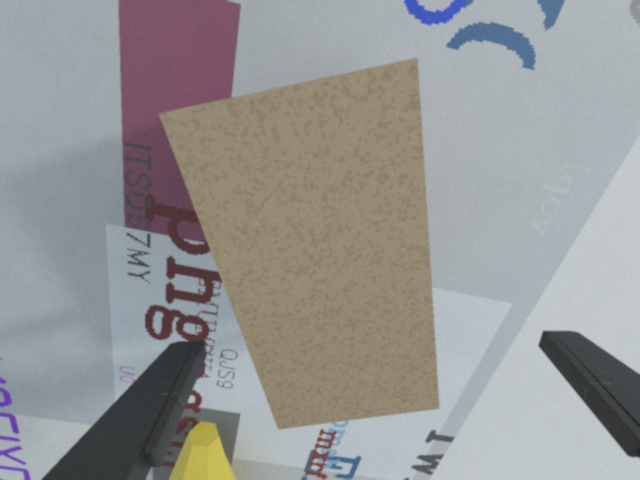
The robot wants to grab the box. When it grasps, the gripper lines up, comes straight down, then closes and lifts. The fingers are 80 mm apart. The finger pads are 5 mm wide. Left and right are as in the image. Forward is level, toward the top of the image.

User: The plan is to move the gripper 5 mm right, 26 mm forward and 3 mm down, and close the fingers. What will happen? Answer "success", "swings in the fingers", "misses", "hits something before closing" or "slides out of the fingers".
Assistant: success
